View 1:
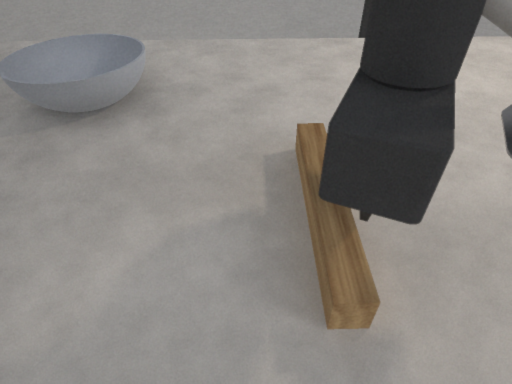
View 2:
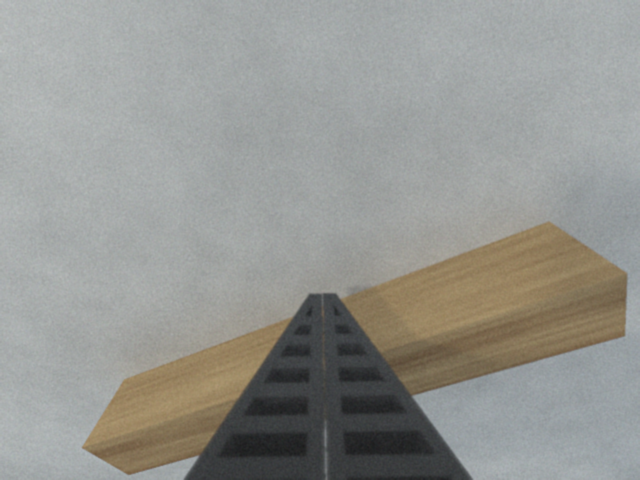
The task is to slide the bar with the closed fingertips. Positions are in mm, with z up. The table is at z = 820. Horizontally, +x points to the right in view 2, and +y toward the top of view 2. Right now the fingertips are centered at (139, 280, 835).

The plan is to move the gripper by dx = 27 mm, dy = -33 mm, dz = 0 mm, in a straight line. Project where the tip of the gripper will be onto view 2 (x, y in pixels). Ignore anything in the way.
(390, 365)

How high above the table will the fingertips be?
15 mm

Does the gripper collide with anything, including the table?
Yes.
